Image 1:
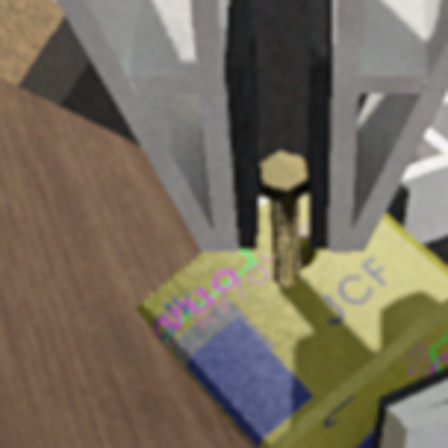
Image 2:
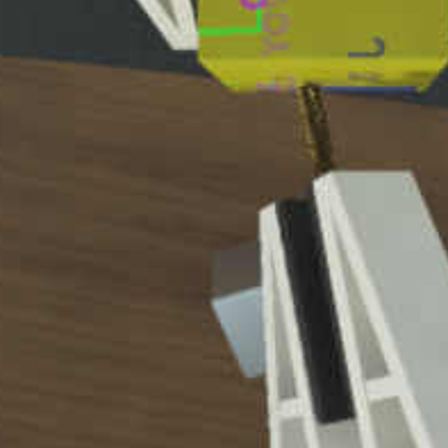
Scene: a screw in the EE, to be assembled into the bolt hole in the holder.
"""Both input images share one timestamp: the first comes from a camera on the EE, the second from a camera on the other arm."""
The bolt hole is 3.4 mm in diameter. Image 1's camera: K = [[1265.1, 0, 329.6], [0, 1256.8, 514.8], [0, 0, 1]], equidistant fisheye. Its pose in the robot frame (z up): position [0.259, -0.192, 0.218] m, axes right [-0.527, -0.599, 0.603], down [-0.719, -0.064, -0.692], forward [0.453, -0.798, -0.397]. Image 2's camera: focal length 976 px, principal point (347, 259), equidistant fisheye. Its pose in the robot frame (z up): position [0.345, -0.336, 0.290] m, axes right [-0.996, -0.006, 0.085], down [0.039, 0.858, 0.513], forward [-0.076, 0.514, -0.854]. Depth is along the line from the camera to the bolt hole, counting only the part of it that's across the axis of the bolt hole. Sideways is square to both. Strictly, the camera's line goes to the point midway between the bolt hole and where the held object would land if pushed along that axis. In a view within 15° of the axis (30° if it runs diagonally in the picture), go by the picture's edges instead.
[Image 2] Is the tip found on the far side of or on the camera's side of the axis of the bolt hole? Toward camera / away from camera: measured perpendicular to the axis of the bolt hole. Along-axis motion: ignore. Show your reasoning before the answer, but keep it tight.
Image 2: tip at (308, 85), bolt hole at (292, 78)
Image 1: tip at (286, 276), bolt hole at (299, 253)
Let g be the gap along the axis, d the offset away from image 2's camera, and s the offset to the right in image 2
s ≈ 2.0 mm
In image 2 it looks 0.9 mm out along the axis: 0.99 g + 0.11 d = 0.9
In image 1 it looks -2.4 mm across the axis (right is positive): -0.98 d + 0.19 s = -2.4
Solving: g = 0.6 mm, d = 2.8 mm
=> far side

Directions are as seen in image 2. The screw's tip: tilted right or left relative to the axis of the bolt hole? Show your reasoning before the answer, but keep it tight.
Tip at (308, 85)
10 mm back along its center line: (324, 163)
If it were straight, that would be at (308, 167)
The difference has a component of 15.5 px right
At about 8.38 px/mm, that's 15.5 / 8.38 = 1.8 mm
Its tail end leans asin(1.8 / 10) = 10° that way, so its tip points left
=> left

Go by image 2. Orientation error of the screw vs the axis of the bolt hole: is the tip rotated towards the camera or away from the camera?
away
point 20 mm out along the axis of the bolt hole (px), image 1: (235, 137)
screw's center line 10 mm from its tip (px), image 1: (285, 221)
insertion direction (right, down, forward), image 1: [0.28, 0.39, 0.88]
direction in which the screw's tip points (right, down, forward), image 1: [-0.02, 0.39, 0.92]
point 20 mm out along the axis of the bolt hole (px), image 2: (292, 247)
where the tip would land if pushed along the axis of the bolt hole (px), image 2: (308, 80)
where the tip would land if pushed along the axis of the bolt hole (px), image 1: (288, 279)

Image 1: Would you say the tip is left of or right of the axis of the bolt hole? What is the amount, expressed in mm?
2.4 mm left
